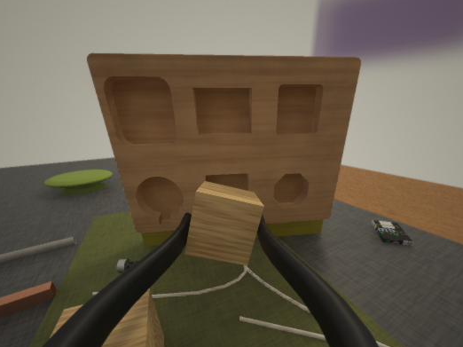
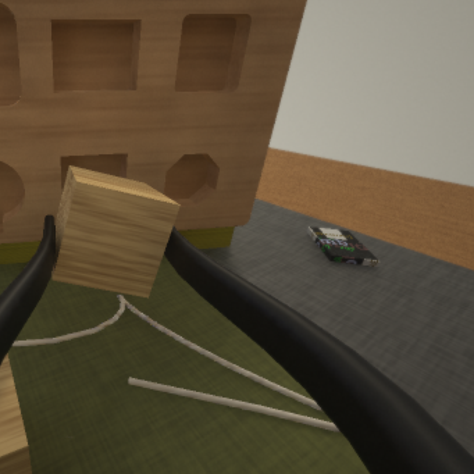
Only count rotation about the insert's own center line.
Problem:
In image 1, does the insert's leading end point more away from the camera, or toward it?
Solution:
Away

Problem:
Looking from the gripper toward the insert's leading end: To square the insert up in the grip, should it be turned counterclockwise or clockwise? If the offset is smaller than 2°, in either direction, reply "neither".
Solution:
Counterclockwise
